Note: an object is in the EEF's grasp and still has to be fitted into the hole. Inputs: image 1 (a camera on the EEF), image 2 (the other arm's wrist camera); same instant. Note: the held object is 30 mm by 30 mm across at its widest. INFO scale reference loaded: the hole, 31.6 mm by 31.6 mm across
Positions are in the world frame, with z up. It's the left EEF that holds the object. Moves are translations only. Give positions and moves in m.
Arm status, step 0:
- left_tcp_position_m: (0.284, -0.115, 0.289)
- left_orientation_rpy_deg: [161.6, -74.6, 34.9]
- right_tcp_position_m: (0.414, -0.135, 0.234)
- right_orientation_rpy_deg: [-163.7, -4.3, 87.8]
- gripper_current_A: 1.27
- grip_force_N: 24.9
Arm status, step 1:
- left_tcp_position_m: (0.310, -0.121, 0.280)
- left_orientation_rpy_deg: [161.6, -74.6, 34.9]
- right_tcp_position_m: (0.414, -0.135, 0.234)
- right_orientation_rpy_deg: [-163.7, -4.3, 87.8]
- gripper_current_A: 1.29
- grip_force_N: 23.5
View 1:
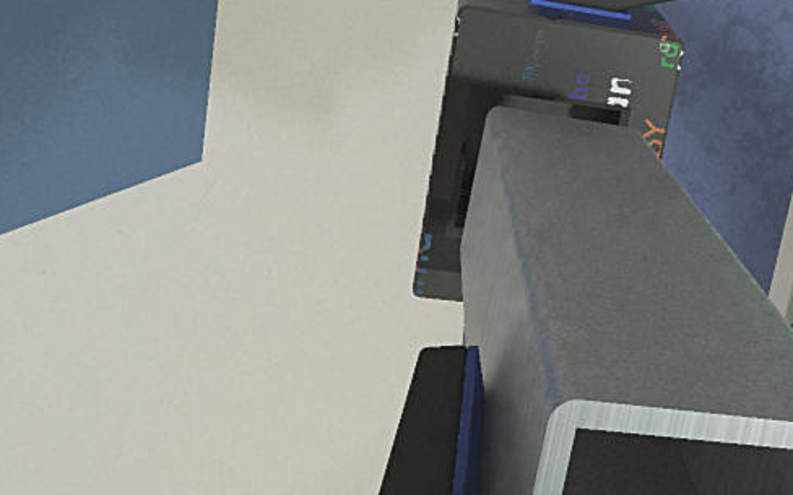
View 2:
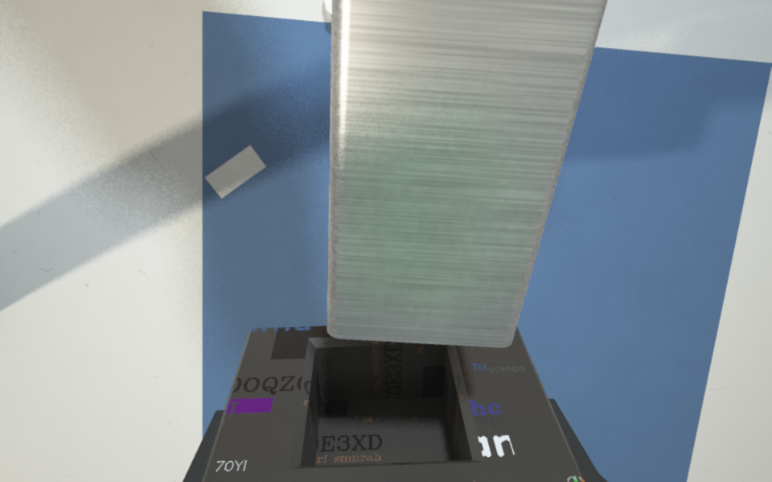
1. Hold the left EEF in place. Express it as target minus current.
(0.000, 0.000, 0.000)
